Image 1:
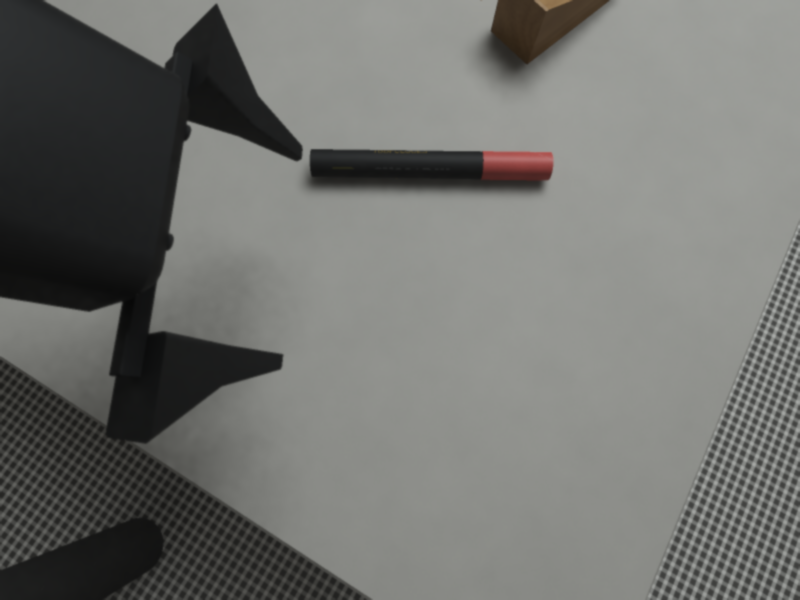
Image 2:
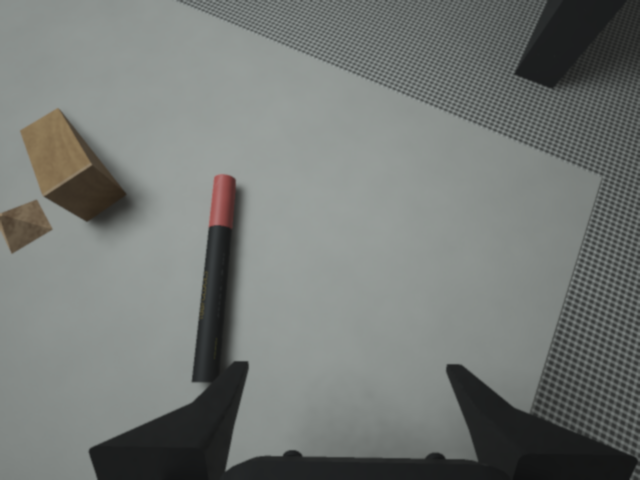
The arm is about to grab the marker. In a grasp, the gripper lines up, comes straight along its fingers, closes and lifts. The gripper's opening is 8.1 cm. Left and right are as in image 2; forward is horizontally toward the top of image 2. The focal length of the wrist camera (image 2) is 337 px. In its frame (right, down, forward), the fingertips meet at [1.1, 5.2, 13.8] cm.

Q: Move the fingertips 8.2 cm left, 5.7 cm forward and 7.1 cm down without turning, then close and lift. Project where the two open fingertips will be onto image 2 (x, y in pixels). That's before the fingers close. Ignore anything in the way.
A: [154, 273] and [275, 274]

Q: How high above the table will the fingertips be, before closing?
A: 1.2 cm

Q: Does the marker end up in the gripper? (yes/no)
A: yes
